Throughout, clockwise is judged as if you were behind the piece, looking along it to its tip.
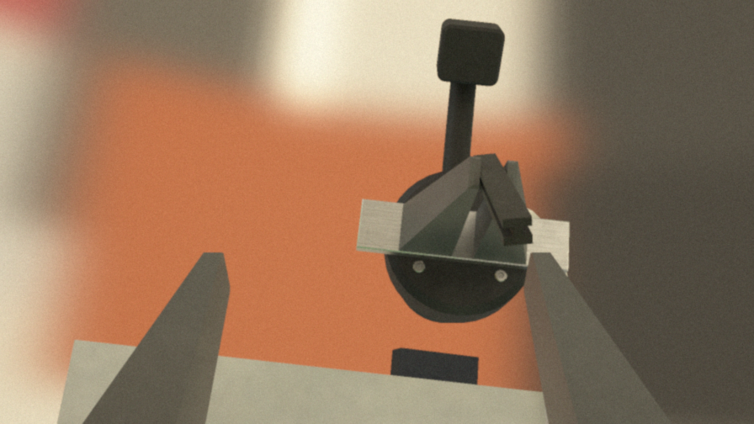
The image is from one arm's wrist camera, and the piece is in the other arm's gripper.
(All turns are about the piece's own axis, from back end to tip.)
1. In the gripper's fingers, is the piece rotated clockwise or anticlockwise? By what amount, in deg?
12 deg clockwise
